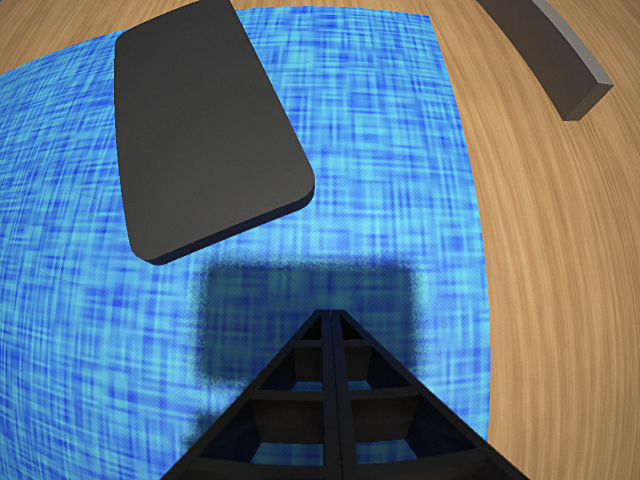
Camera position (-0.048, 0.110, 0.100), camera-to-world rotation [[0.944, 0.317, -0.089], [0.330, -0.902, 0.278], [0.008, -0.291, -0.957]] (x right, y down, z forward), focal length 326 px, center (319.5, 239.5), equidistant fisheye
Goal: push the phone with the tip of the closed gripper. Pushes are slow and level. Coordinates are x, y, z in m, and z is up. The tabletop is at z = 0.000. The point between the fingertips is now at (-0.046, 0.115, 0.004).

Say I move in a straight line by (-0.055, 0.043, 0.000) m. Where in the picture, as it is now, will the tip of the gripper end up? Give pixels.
(223, 147)

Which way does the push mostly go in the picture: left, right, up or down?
up

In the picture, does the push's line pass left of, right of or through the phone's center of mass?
Through it

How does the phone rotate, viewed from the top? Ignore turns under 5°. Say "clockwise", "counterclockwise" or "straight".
straight

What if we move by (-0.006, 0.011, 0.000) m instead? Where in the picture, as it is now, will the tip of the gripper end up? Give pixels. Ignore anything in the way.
(321, 279)
